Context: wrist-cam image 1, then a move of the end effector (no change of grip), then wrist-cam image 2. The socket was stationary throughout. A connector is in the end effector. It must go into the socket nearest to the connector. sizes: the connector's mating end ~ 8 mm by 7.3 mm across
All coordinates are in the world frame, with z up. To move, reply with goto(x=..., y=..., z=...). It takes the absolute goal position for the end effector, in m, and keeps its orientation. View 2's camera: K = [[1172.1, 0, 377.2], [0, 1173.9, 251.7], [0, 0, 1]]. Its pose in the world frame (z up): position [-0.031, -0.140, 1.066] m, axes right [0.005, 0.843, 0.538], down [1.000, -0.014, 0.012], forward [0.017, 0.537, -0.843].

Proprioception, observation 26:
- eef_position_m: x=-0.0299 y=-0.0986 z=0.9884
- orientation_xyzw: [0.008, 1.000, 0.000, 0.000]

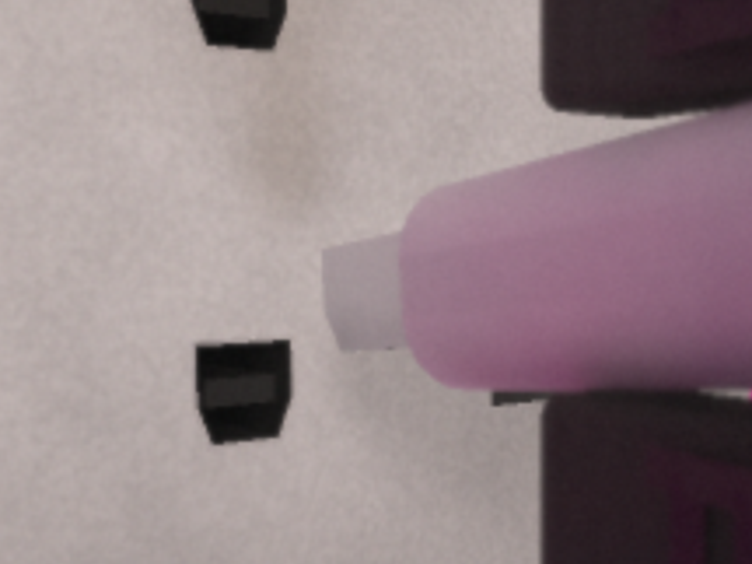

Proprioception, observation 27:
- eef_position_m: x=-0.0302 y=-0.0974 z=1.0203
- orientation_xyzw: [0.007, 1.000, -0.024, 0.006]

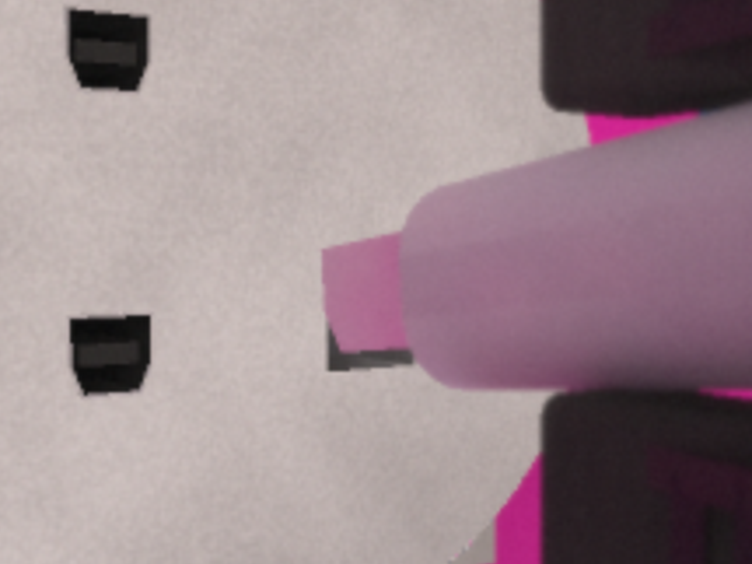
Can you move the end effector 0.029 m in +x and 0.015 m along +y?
goto(x=-0.0012, y=-0.0824, z=1.0203)
